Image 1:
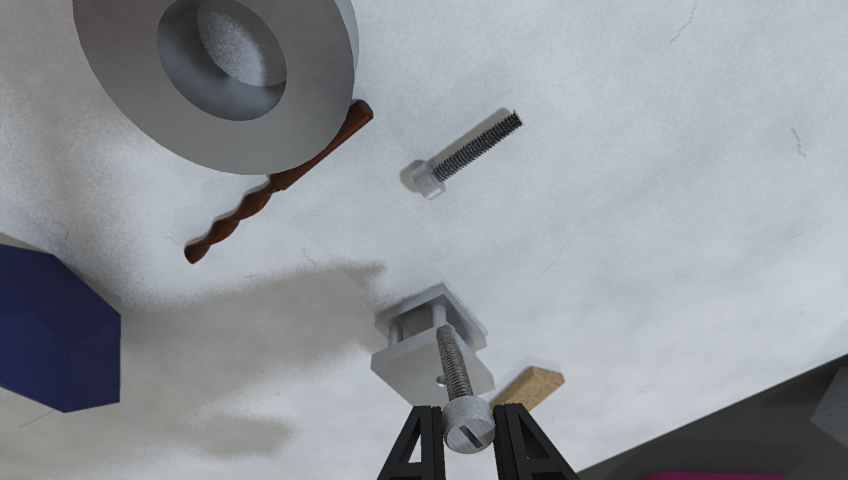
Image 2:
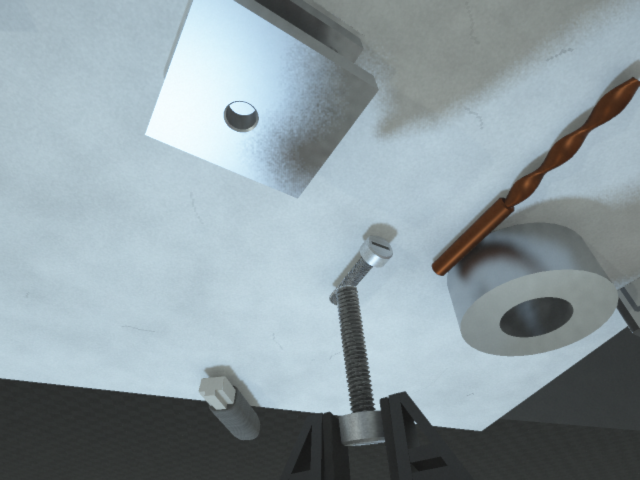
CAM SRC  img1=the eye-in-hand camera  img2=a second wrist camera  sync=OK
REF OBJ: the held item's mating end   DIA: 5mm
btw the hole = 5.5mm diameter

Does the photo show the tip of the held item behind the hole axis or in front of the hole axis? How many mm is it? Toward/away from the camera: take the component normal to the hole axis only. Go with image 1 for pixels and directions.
in front, 39.3 mm
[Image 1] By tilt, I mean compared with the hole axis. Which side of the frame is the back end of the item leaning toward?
Right
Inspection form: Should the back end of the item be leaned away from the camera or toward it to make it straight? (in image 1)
The back end should be leaned 12° away from the camera.
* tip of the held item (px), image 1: [445, 332]
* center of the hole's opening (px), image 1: [444, 380]
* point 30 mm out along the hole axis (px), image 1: [452, 477]
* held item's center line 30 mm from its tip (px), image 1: [470, 434]
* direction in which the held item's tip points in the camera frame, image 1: [-0.10, -0.39, 0.91]
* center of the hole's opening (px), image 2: [241, 117]
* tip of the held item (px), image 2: [346, 289]
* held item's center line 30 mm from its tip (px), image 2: [367, 440]
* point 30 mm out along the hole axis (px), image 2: [226, 238]
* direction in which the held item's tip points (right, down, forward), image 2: [-0.10, -0.86, 0.51]
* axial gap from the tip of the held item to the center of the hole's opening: 14.3 mm
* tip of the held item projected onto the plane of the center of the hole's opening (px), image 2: [339, 242]
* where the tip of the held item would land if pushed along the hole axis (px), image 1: [441, 291]
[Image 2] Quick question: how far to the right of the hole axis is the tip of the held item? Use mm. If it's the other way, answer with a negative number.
18.9
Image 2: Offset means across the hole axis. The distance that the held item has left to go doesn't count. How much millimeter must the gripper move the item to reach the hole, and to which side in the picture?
18.9 mm to the left
